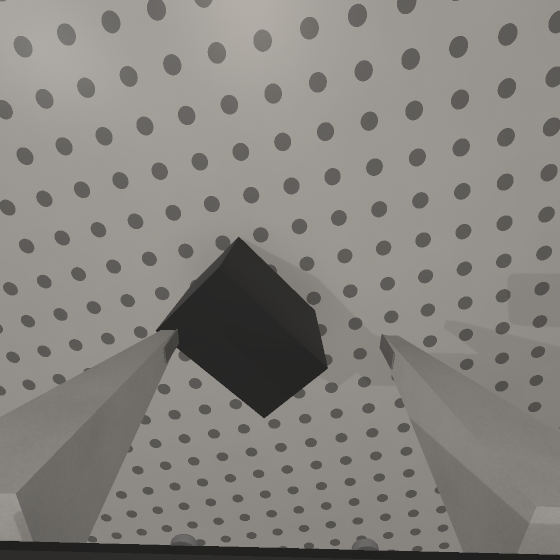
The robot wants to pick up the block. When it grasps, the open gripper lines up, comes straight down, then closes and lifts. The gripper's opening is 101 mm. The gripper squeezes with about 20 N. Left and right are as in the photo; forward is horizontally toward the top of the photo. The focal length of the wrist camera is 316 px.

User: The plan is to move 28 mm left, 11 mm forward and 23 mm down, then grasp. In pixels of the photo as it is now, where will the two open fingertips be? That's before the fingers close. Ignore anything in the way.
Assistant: [138, 298] and [319, 302]

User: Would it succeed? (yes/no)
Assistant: no

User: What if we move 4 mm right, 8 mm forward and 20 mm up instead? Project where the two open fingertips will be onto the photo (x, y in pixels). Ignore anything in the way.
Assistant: [172, 342] and [405, 348]

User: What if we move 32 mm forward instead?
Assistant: [171, 274] and [387, 279]

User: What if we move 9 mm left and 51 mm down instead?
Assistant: [189, 296] and [344, 300]

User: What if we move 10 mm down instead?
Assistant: [184, 326] and [374, 330]
